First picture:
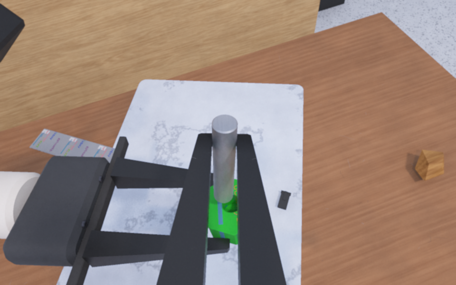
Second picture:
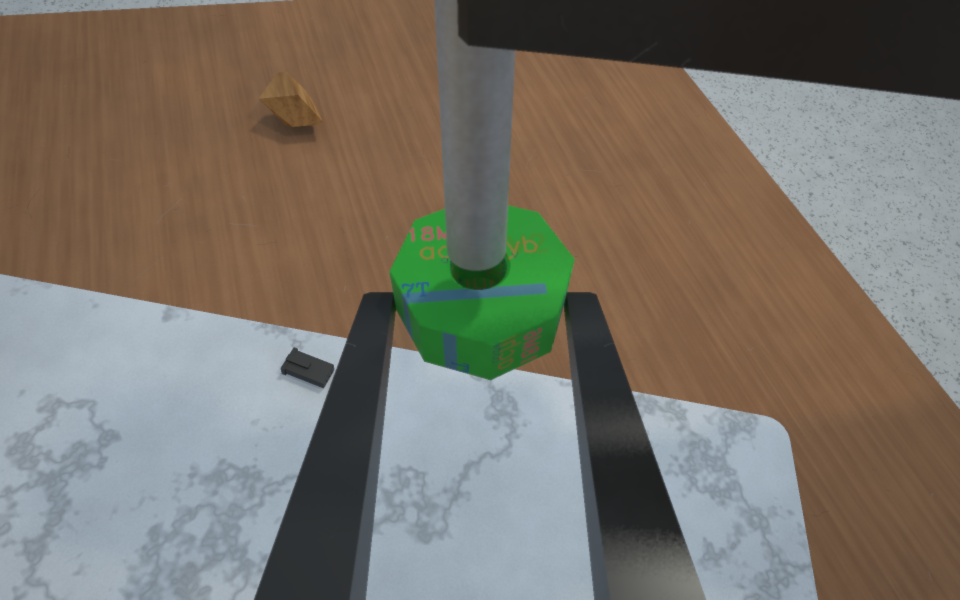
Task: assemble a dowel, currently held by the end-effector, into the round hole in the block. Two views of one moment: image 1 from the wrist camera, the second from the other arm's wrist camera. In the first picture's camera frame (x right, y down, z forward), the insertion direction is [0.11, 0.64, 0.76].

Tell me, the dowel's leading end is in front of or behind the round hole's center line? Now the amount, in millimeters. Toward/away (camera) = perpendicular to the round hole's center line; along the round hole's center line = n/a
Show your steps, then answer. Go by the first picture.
The first picture: tip at (223, 195), round hole at (231, 202)
The second picture: tip at (476, 251), round hole at (478, 264)
Let g be the gap along the axis, d the offset away from the first picture's camera, and s the offset to the right in the first picture
s ≈ -3.9 mm
In the first picture it looks 5.9 mm out along the axis: 0.48 g + 0.88 d + 0.02 s = 5.9
In the second picture it looks 2.7 mm out along the axis: 0.61 g - 0.18 d + 0.77 s = 2.7
Solving: g = 9.8 mm, d = 1.5 mm
So: Behind, 1.5 mm

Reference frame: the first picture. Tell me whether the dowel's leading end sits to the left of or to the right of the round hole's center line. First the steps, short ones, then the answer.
Tip at (223, 195), round hole at (231, 202)
Gap along the axis ≈ 9.8 mm
Pushed straight in, it lands at (225, 202)
Its miss has a component of 5.9 px to the left
Scale that way ≈ 1.5 px/mm
Offset = 5.9 / 1.5 = 3.9 mm
So: Left

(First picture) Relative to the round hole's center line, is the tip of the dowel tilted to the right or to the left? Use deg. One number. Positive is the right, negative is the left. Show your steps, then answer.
Tip at (223, 195)
50 mm back along its center line: (224, 145)
If it were straight, that would be at (211, 145)
The difference has a component of 12.4 px to the right
At about 1.96 px/mm, that's 12.4 / 1.96 = 6.3 mm
Its tail end leans asin(6.3 / 50) = 7° that way, so its tip points to the left
So: -7
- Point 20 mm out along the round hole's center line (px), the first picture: (228, 187)
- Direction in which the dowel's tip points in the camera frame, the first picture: [-0.02, 0.65, 0.76]
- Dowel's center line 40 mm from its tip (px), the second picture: (476, 72)
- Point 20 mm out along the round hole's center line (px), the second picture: (479, 203)
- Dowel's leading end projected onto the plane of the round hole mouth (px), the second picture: (476, 279)
